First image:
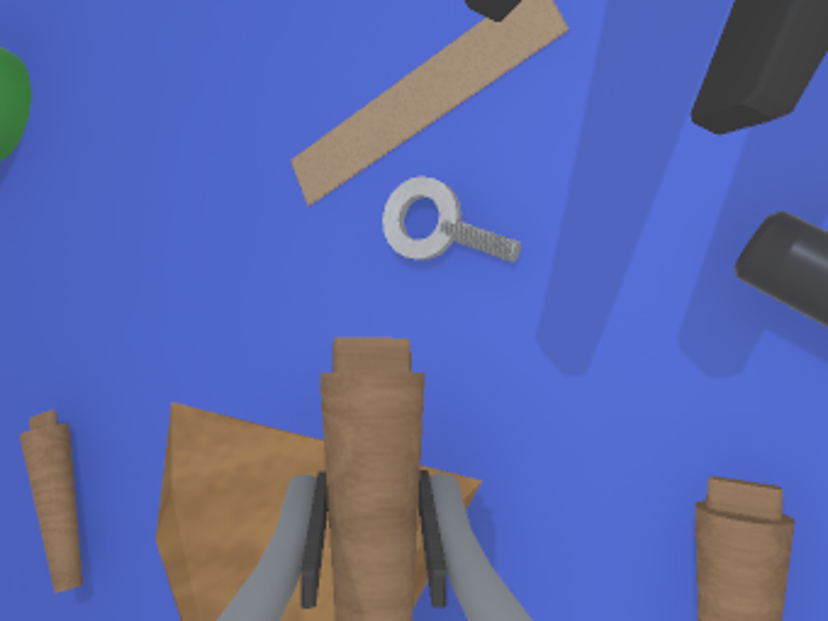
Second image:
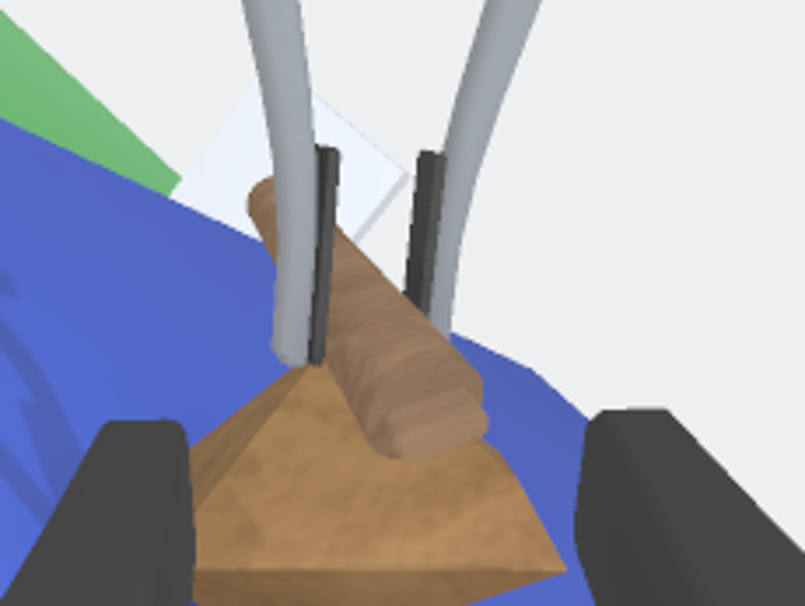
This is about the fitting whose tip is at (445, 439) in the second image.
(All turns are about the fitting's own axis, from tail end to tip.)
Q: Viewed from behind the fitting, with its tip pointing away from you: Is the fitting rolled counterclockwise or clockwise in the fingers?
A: clockwise
